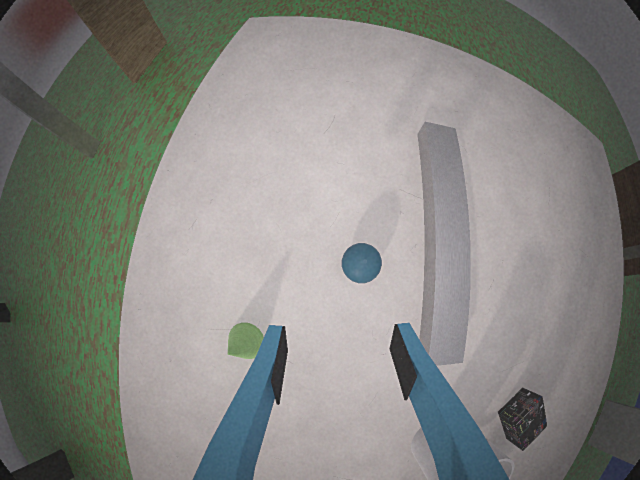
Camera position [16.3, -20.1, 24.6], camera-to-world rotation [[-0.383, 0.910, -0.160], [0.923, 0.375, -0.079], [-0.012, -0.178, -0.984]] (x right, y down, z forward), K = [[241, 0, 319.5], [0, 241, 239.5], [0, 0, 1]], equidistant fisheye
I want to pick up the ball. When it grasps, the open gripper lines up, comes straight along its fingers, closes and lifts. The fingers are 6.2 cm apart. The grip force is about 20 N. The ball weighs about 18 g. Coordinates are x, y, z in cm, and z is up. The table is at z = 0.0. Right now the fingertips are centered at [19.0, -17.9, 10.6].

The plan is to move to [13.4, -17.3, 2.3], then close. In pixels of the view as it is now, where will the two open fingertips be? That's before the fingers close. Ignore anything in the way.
[328, 265] and [393, 265]

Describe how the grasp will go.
It's held firmly, and lifts cleanly.
